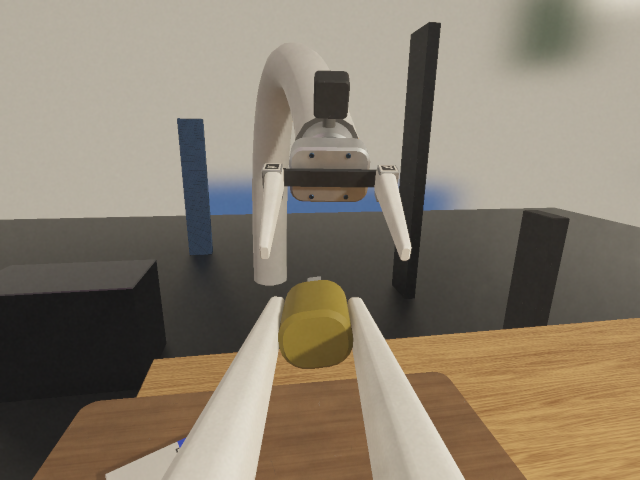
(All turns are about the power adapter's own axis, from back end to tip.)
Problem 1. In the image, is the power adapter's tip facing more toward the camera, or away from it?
Away
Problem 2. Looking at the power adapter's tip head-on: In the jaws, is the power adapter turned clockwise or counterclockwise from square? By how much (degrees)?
9 deg clockwise
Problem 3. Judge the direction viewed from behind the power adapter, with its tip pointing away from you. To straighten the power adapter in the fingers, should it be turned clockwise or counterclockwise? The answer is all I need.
Clockwise
